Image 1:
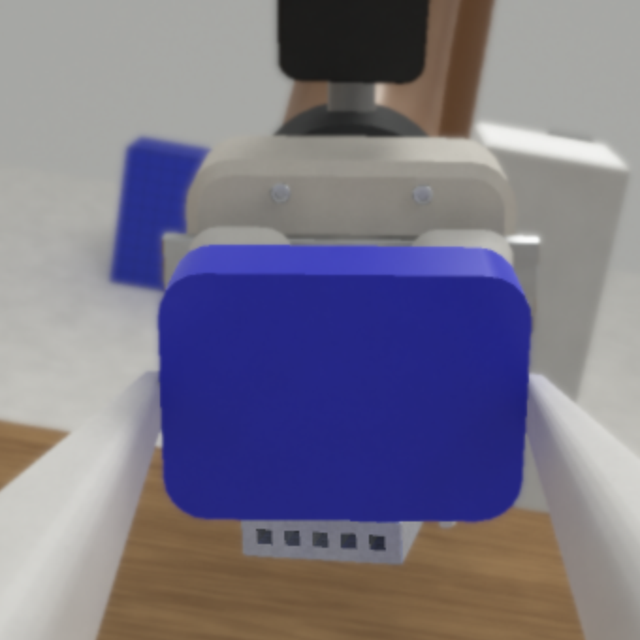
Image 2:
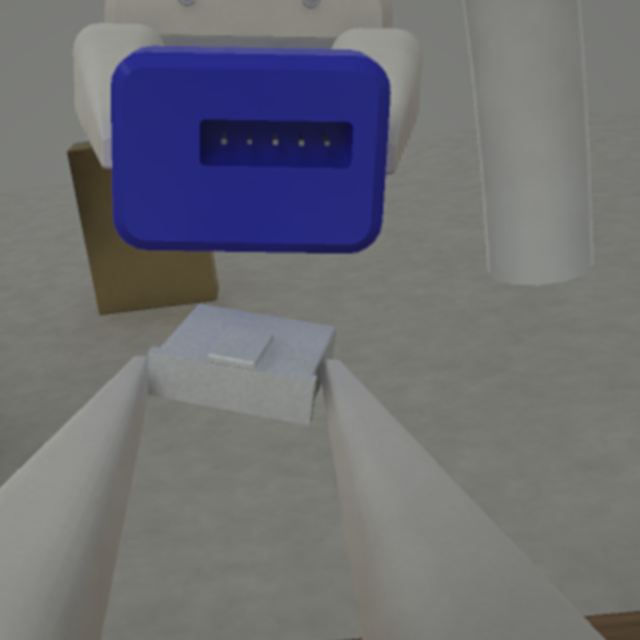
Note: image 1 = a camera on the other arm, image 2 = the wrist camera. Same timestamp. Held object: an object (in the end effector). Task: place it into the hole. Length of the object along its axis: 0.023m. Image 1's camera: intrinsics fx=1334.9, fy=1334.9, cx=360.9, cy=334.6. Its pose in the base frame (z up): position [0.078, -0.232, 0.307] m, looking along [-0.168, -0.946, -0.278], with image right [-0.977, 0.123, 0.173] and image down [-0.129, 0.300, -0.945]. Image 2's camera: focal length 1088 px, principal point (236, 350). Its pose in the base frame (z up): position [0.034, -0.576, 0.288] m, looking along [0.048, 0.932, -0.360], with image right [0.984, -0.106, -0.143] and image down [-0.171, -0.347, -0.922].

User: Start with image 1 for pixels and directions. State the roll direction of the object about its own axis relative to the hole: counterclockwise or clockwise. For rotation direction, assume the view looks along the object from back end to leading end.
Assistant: Clockwise
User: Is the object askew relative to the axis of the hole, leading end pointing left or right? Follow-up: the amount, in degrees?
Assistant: Left, 14°
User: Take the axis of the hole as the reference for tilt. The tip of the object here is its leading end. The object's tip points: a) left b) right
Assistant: a
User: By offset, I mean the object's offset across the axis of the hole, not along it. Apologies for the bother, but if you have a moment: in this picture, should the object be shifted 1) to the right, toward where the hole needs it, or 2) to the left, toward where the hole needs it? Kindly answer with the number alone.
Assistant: 2
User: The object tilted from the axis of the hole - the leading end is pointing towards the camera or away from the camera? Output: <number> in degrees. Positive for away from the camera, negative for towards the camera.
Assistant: -2
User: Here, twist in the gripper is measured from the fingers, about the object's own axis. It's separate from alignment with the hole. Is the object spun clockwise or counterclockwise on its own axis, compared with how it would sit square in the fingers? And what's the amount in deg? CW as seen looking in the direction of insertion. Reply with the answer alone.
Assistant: Clockwise, 4°
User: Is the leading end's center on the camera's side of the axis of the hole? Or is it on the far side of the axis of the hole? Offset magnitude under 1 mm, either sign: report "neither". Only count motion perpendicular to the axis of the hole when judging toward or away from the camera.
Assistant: Far side
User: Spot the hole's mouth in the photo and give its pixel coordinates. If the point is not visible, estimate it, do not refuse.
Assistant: (312, 341)
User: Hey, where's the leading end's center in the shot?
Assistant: (320, 539)
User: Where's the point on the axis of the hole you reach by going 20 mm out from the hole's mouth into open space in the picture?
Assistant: (316, 298)
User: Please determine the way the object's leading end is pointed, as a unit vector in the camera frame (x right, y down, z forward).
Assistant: [-0.24, 0.26, -0.94]
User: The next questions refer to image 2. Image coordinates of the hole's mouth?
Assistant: (275, 143)
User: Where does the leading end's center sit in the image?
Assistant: (264, 333)
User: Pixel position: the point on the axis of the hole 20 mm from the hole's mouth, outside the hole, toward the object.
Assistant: (279, 165)
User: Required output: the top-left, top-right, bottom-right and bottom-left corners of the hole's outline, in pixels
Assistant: (199, 119), (353, 121), (351, 168), (199, 165)
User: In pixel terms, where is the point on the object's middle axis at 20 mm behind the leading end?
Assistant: (234, 379)
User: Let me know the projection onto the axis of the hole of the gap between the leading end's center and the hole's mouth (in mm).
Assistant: 3.2 mm
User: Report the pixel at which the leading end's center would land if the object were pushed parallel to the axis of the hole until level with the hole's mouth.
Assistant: (264, 327)
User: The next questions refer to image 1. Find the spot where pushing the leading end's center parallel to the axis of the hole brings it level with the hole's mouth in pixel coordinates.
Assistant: (319, 550)
